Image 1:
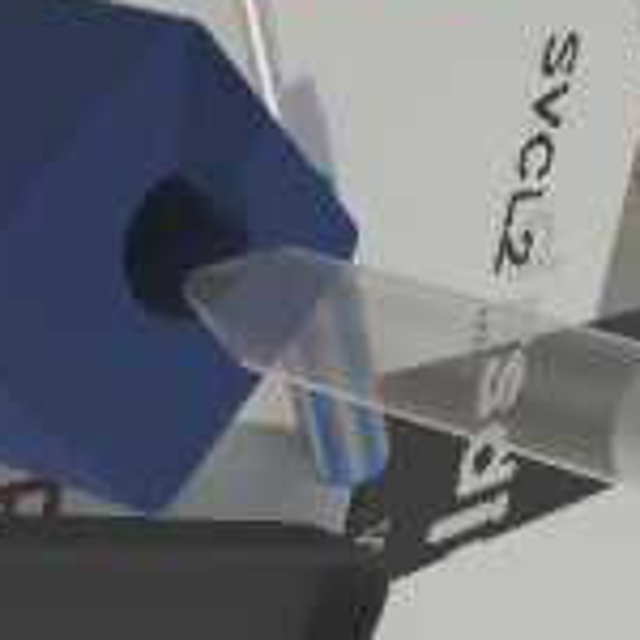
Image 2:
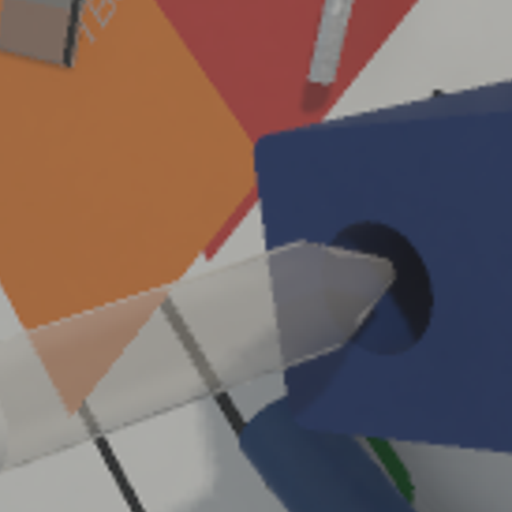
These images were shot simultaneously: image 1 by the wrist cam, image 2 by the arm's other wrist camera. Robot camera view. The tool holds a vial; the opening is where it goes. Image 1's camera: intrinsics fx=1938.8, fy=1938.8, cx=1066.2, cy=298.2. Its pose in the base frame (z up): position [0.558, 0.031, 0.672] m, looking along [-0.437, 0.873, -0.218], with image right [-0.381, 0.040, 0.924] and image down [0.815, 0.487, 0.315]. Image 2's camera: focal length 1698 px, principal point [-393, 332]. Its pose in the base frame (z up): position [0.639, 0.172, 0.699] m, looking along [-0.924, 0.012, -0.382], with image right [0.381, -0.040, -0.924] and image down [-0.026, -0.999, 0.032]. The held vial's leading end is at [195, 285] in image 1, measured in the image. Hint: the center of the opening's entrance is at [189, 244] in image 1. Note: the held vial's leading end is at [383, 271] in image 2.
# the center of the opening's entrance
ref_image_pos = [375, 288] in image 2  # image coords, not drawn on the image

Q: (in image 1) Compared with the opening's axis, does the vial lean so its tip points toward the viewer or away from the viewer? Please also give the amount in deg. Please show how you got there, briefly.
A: Tip at [195, 285]
30 mm back along its center line: [447, 359]
If it were straight, that would be at [462, 361]
The difference has a component of 13.5 px toward the viewer
At about 7.75 px/mm, that's 13.5 / 7.75 = 1.7 mm
Its tail end leans asin(1.7 / 30) = 3° that way, so its tip points away from the viewer
=> Away, 3°
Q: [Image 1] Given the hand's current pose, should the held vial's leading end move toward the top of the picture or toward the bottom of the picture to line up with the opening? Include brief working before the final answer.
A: Tip at [195, 285], opening at [189, 244]
Gap along the axis ≈ 1.4 mm
Pushed straight in, it lands at [183, 282]
Its miss has a component of 37.4 px toward the bottom of the picture
Scale that way ≈ 11.29 px/mm
Offset = 37.4 / 11.29 = 3.3 mm
=> Up
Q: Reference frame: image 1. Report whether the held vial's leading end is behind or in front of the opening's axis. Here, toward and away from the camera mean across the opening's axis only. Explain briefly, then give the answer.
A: Image 1: tip at [195, 285], opening at [189, 244]
Image 2: tip at [383, 271], opening at [375, 288]
Let g be the gap along the axis, d the offset away from image 1's camera, and s the offset downward in image 1
s ≈ 3.3 mm
In image 1 it looks 1.5 mm out along the axis: 0.7 g + 0.71 d - 0.01 s = 1.5
In image 2 it looks -1.4 mm across the axis (down is positive): -0.98 d - 0.22 s = -1.4
Solving: g = 1.5 mm, d = 0.7 mm
=> Behind
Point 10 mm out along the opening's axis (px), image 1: [273, 268]
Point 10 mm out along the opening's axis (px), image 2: [301, 309]
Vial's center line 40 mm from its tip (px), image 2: [72, 381]
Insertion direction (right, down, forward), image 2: [0.91, -0.21, 0.37]
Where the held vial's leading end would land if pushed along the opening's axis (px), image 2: [394, 268]
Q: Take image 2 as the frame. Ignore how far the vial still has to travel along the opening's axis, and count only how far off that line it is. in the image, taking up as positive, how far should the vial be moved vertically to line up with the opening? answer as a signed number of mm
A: -1.5 mm
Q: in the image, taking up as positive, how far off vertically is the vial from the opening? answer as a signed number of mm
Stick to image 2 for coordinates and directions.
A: +1.5 mm
